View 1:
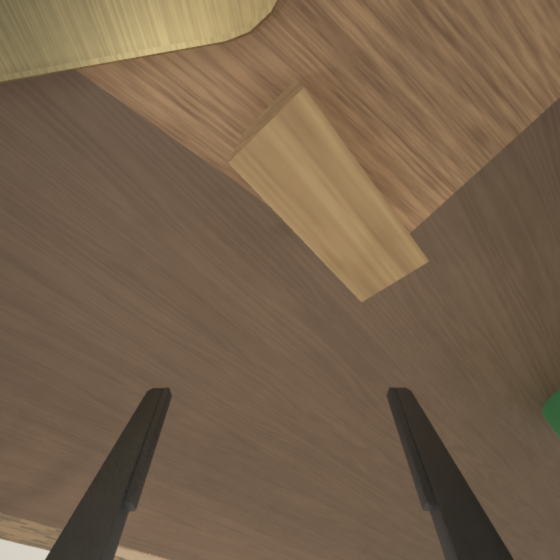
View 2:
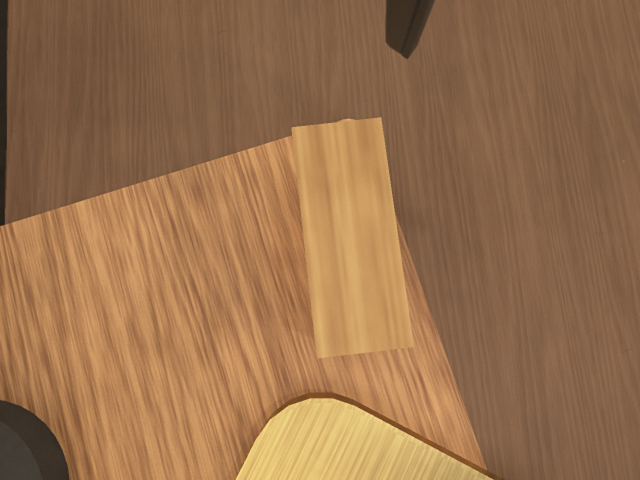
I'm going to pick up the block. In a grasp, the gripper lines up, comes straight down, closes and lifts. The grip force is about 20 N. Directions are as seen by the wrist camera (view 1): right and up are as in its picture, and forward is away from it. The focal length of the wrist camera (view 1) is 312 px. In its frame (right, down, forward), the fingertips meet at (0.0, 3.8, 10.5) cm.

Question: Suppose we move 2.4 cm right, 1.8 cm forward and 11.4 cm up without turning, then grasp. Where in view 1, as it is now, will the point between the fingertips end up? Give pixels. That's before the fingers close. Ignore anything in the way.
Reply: (340, 87)

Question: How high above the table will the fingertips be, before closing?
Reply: 2.9 cm

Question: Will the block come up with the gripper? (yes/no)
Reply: no

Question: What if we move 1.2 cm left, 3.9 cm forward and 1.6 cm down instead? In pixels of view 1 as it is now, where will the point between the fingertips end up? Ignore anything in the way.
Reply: (254, 396)

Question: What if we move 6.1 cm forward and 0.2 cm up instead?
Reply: (279, 347)

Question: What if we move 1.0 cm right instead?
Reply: (308, 391)

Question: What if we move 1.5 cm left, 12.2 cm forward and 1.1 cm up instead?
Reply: (259, 316)

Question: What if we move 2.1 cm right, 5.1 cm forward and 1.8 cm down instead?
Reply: (321, 391)

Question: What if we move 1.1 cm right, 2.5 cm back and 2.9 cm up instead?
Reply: (321, 311)

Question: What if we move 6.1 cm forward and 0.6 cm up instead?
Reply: (279, 339)

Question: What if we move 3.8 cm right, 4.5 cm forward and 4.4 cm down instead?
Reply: (357, 448)
